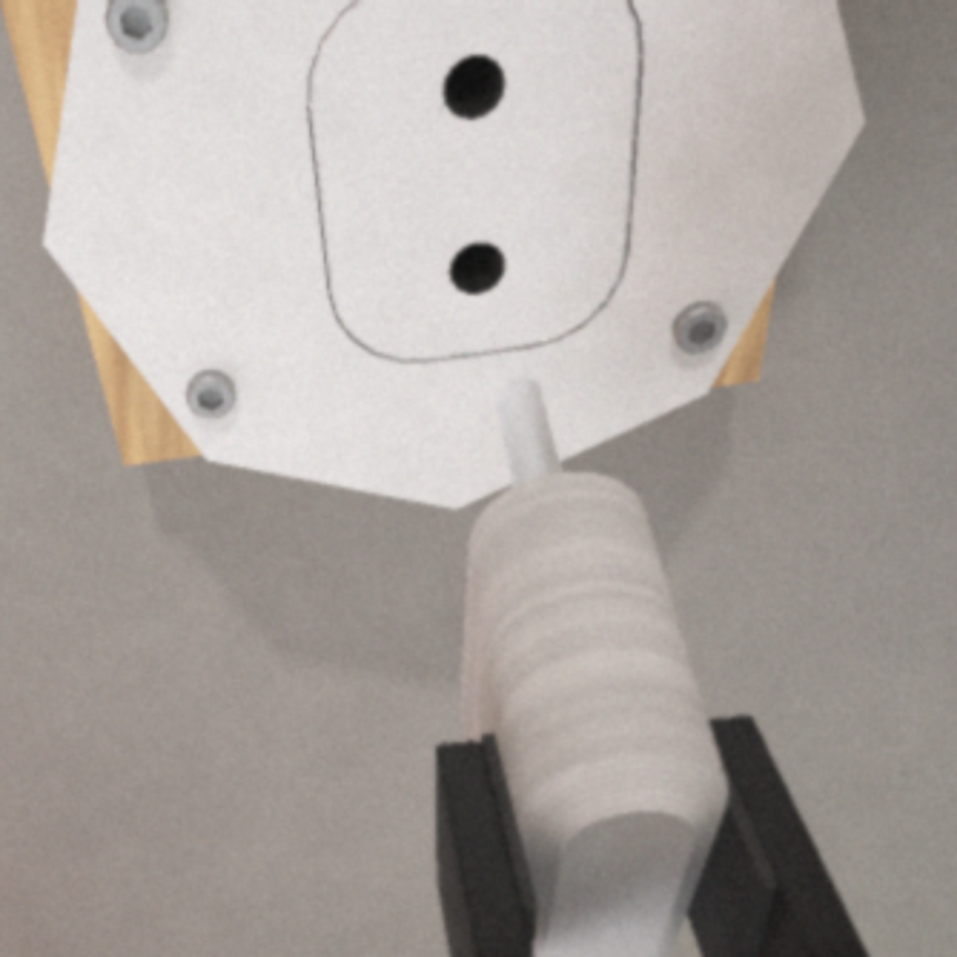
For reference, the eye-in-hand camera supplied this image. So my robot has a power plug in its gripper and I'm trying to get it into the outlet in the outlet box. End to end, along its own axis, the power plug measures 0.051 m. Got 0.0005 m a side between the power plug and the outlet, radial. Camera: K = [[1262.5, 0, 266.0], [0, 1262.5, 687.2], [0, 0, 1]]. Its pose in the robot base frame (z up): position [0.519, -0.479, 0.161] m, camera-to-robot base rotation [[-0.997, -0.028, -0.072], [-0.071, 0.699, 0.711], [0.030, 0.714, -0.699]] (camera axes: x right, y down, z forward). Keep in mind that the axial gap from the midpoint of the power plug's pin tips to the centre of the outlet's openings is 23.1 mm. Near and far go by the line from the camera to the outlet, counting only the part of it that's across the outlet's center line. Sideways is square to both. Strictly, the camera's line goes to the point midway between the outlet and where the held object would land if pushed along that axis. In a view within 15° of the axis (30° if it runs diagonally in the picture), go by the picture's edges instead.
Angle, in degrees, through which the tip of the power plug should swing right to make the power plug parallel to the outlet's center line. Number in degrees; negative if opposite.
-3

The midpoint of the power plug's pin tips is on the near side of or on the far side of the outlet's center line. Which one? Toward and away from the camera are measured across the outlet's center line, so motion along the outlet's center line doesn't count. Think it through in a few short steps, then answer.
Tip at (511, 467), outlet at (475, 182)
Gap along the axis ≈ 23.1 mm
Pushed straight in, it lands at (477, 346)
Its miss has a component of 154.0 px to the far side
Scale that way ≈ 8.36 px/mm
Offset = 154.0 / 8.36 = 18.4 mm
=> far side

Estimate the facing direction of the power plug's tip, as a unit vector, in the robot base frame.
[0.00, -0.11, -0.99]

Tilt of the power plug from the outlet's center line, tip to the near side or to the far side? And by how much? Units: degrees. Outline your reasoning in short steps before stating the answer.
If it were straight, the power plug would be seen about 38° from end-on
It's seen about 44° from end-on
Its rear end leans 44 - 38 = 6° to the far side, so its tip points to the near side
=> near side, 6°

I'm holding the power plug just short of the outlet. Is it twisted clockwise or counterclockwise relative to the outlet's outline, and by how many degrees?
Clockwise, 3 degrees.

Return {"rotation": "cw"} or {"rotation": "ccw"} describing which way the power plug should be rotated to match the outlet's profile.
{"rotation": "ccw"}

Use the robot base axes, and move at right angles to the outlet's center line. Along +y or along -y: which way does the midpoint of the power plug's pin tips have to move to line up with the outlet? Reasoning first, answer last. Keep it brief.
Move right ≈ 4.8 mm, along [-0.90, -0.44, 0.00]
Move to the far side ≈ -18.4 mm, along [-0.44, 0.90, 0.00]
y: 4.8 × -0.44 + -18.4 × 0.9 = -18.7 mm
=> -y

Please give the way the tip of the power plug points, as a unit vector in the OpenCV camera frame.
[-0.03, -0.79, 0.62]

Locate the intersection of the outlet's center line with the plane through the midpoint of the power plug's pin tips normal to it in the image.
(513, 294)
